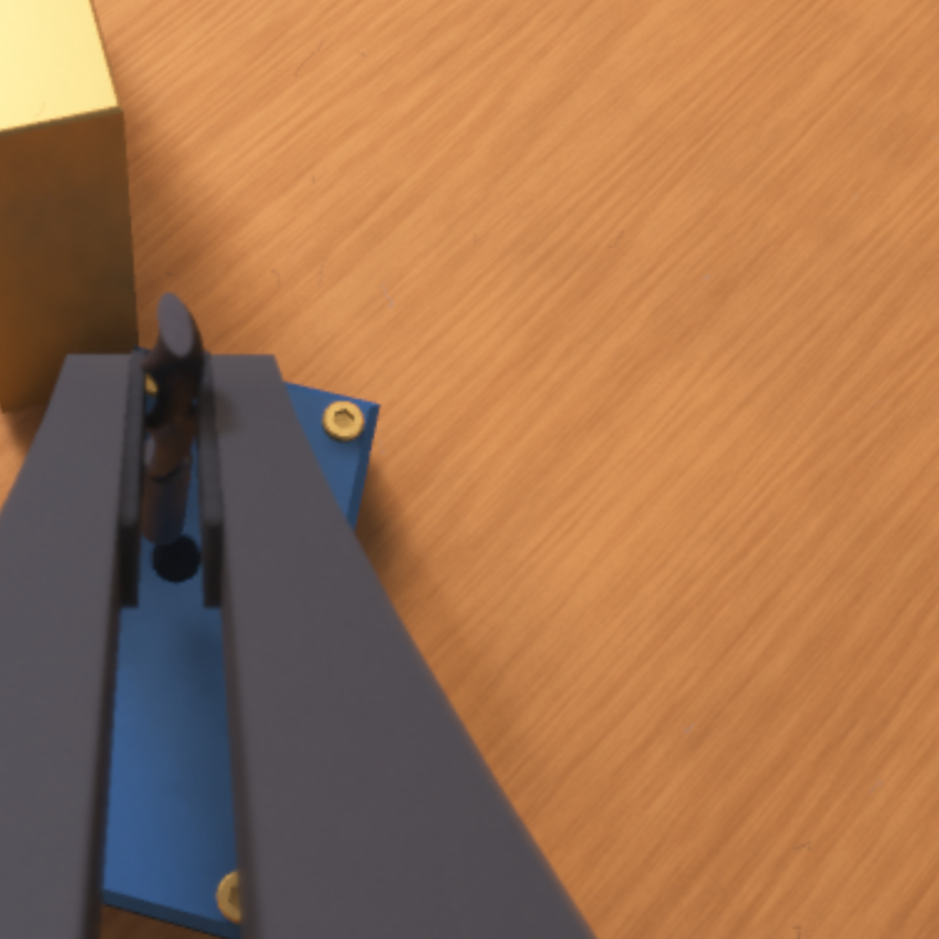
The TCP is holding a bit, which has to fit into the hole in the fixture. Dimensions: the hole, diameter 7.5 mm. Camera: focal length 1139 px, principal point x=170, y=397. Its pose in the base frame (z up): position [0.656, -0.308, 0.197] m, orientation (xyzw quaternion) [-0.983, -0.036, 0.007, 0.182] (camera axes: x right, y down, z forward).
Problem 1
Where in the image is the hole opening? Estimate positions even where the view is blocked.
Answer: x=176, y=557
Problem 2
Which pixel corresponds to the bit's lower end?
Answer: x=161, y=524
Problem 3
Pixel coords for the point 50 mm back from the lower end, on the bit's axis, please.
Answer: x=170, y=383
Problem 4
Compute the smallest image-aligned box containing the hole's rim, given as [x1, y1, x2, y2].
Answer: [151, 533, 200, 582]
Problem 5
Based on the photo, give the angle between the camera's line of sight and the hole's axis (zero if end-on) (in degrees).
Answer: 13°
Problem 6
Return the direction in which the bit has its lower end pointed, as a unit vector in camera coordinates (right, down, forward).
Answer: [-0.03, 0.37, 0.93]
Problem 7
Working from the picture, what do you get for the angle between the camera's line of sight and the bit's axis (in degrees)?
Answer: 16°
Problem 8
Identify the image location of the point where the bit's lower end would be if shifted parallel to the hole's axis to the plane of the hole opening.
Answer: x=162, y=556
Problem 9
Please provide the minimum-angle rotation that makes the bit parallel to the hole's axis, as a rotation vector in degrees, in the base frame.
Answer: [1, -1, 0]
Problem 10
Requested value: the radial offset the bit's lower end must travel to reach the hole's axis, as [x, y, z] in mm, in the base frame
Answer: [2.1, -0.1, 0.0]
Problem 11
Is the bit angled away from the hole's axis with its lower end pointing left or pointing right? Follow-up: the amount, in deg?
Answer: Left, 1°
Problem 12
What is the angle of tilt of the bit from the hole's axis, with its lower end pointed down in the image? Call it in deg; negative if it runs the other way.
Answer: 1
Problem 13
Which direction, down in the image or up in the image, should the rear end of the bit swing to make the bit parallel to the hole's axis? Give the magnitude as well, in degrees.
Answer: Down, 1°
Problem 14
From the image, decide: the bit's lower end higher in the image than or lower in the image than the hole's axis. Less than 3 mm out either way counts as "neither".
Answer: neither
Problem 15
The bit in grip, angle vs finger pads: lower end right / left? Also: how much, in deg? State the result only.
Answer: Left, 1°
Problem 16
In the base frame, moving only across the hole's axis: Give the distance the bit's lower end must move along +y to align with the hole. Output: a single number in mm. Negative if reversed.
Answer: 0
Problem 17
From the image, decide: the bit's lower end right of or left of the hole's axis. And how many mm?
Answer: Left, 2 mm
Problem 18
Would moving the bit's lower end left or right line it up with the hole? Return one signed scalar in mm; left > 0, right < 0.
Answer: -2
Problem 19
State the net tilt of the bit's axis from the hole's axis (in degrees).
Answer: 2°
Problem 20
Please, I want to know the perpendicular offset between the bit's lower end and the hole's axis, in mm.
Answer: 2 mm
